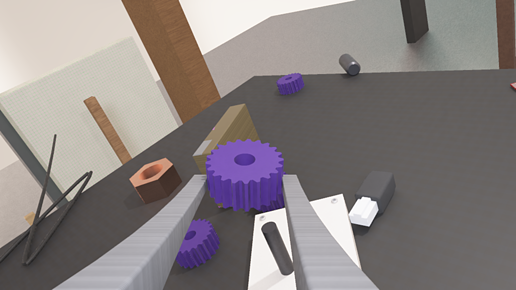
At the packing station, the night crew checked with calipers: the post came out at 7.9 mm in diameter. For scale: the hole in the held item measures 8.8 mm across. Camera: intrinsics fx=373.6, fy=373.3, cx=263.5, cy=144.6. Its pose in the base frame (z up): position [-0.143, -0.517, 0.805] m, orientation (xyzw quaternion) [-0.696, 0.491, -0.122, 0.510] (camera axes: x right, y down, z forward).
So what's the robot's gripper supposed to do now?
Tilt the held item's top 17° left and 10° away from the camera, pivoting on its lower end. Shift the held item 2 mm right and 6 mm away from the camera. Then guide it straight on.
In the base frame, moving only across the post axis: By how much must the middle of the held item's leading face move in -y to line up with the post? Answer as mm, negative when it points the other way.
-3
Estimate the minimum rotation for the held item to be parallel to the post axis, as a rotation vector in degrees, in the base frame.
[-19, -6, 0]
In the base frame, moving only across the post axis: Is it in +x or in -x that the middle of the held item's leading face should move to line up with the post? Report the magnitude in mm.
6 mm +x
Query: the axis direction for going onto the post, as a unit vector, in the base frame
[0.00, 0.00, -1.00]
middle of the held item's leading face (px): (245, 186)
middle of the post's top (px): (268, 227)
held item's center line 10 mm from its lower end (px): (244, 167)
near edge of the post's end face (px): (270, 231)
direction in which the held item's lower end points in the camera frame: [0.00, 0.84, 0.54]
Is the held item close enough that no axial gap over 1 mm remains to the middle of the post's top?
no
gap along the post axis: 30 mm
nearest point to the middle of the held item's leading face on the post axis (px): (246, 177)
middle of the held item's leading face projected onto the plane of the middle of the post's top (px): (268, 236)
